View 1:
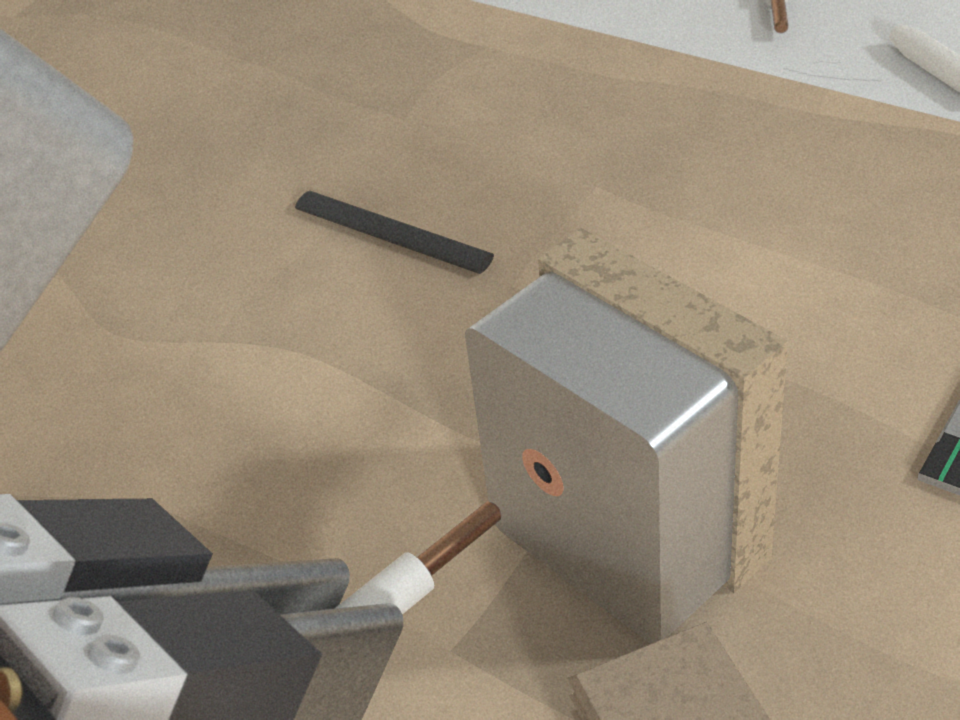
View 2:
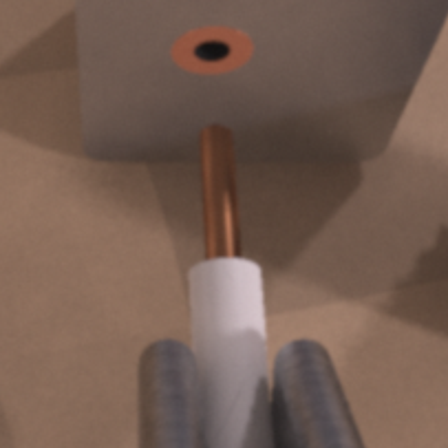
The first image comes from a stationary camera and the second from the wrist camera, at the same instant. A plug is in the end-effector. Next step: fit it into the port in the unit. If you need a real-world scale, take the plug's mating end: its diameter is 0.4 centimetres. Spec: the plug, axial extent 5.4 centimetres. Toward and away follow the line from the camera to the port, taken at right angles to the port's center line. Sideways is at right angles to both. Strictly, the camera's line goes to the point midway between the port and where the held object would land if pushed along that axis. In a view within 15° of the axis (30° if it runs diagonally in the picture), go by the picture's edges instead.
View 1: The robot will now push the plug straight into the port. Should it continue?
Yes. It's lined up and straight, so guide it straight in.
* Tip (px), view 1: (495, 508)
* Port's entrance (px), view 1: (542, 472)
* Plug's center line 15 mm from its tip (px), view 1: (431, 560)
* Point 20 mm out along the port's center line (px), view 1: (460, 539)
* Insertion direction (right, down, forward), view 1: [0.72, -0.53, 0.45]
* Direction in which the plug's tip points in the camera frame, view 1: [0.72, -0.53, 0.45]
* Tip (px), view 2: (215, 129)
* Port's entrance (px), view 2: (212, 50)
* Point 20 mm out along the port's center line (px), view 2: (220, 195)
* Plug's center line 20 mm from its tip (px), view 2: (225, 289)
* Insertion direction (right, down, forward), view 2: [0.00, -0.86, 0.51]
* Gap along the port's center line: 11.5 mm
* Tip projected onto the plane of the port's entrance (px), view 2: (211, 50)
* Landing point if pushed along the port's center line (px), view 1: (542, 471)
